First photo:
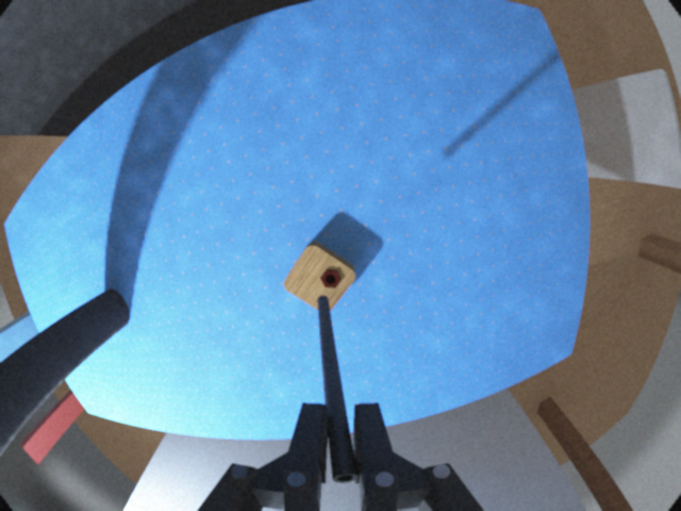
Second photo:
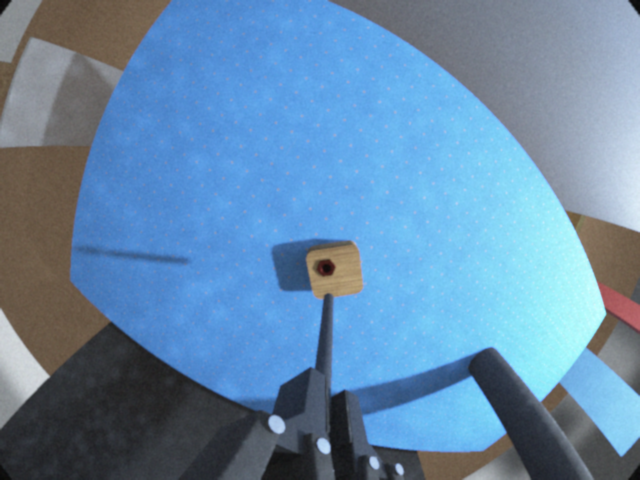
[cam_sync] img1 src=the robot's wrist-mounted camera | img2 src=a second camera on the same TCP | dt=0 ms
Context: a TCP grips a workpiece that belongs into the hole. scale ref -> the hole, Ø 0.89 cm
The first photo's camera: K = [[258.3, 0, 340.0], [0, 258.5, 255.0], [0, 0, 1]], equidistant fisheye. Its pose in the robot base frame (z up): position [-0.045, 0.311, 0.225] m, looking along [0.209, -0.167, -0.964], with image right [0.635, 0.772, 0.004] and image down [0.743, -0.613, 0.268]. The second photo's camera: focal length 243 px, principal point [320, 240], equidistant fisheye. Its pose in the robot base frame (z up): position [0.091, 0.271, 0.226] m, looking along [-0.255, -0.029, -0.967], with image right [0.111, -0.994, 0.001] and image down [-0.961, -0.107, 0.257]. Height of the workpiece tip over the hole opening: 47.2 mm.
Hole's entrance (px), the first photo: [330, 279]
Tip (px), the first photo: [322, 300]
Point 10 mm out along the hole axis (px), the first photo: [330, 283]
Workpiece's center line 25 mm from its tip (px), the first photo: [324, 318]
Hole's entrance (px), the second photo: [326, 268]
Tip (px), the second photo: [328, 297]
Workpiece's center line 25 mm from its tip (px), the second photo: [327, 313]
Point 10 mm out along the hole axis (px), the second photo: [326, 272]
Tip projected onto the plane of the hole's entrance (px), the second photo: [326, 273]
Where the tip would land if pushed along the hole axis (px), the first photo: [326, 276]

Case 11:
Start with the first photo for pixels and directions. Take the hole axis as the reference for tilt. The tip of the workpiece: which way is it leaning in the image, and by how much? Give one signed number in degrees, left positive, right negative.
6°

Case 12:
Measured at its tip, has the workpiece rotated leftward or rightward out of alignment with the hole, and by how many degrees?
Leftward, 6°

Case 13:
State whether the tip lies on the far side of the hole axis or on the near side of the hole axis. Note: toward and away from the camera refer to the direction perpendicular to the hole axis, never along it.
Near side

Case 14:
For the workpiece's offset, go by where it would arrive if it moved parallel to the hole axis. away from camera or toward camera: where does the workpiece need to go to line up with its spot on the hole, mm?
away from camera, 2.3 mm

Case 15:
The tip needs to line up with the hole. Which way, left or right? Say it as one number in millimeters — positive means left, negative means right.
-4.2

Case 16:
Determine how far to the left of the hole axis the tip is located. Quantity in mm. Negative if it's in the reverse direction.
4.2
